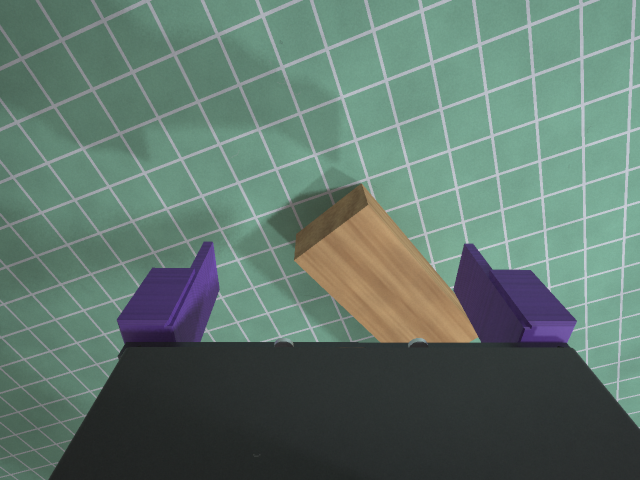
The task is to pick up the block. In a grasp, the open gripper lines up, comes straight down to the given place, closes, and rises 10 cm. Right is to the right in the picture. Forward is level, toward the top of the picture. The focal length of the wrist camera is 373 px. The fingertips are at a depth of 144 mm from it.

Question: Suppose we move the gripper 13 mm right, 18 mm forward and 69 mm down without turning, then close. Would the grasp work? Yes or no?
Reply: No

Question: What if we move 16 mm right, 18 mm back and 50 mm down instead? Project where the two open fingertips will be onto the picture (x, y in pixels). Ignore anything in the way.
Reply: (273, 242) and (449, 243)

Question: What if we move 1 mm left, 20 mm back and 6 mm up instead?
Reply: (218, 317) and (452, 317)

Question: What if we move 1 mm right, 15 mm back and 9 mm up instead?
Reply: (219, 311) and (461, 312)

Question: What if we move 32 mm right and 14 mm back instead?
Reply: (301, 294) and (529, 295)

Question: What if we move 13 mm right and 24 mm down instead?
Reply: (259, 235) and (468, 236)

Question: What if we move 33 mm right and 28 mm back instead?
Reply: (304, 320) and (523, 321)
